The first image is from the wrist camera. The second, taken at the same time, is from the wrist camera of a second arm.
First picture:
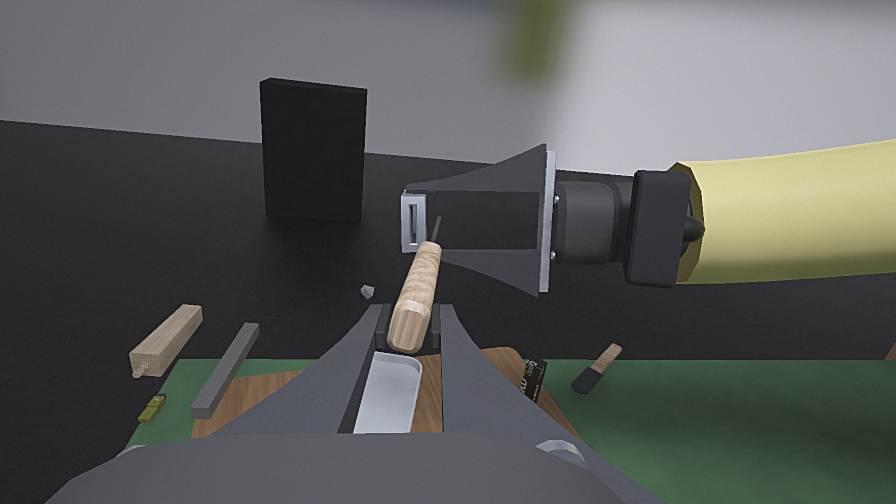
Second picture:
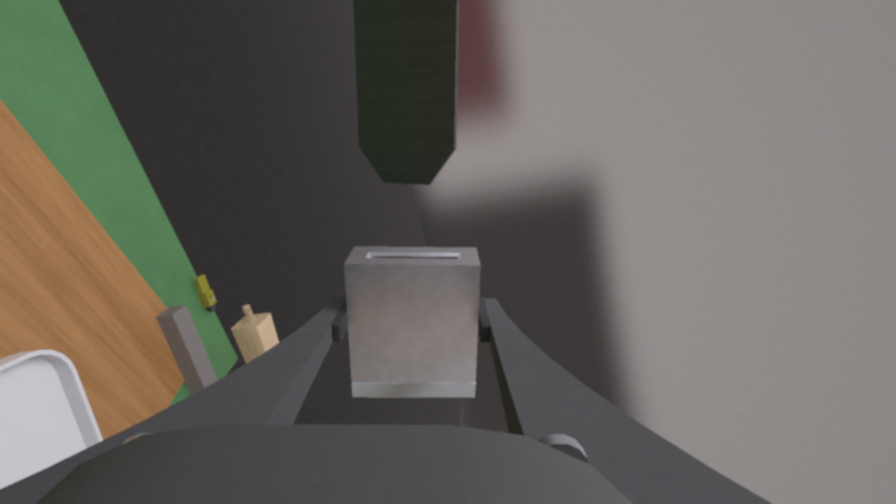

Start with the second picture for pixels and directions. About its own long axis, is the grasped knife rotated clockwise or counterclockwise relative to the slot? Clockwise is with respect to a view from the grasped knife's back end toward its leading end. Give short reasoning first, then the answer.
Across its leading end, its midline runs from (384, 182) to (429, 184)
Matched to the slot, that would run from (382, 183) to (430, 183)
So it's rolled about 16° clockwise
=> Clockwise
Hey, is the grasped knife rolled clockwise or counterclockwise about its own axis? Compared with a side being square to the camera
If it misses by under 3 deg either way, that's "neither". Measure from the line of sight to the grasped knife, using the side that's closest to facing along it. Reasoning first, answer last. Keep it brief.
Across its leading end, its midline runs from (384, 182) to (429, 184)
Square to the camera, that would run from (382, 183) to (430, 183)
So it's rolled about 20° clockwise
=> Clockwise
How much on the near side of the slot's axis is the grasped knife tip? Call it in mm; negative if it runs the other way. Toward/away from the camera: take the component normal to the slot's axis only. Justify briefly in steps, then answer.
Leading end at (406, 183), slot at (414, 255)
Gap along the axis ≈ 22.1 mm
Pushed straight in, it lands at (408, 273)
Its miss has a component of 18.1 px to the near side
Scale that way ≈ 1.35 px/mm
Offset = 18.1 / 1.35 = 13.4 mm
=> 13.4
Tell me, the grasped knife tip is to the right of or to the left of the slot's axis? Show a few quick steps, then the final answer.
Leading end at (406, 183), slot at (414, 255)
Gap along the axis ≈ 22.1 mm
Pushed straight in, it lands at (408, 273)
Its miss has a component of 6.1 px left
Scale that way ≈ 3.87 px/mm
Offset = 6.1 / 3.87 = 1.6 mm
=> Left
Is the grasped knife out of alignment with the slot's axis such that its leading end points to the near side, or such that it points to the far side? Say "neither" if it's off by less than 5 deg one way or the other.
neither
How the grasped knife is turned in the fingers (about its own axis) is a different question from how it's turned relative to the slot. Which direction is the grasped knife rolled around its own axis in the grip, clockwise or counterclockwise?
Clockwise
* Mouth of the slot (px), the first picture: (413, 224)
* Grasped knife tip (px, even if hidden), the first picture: (434, 232)
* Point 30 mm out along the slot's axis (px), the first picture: (410, 234)
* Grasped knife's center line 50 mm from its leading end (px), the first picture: (428, 253)
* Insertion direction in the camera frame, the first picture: [-0.03, -0.24, 0.97]
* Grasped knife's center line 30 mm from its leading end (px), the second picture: (405, 40)
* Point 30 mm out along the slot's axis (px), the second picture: (413, 142)
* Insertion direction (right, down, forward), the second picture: [-0.02, 0.95, 0.32]
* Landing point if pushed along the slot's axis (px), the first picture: (434, 225)
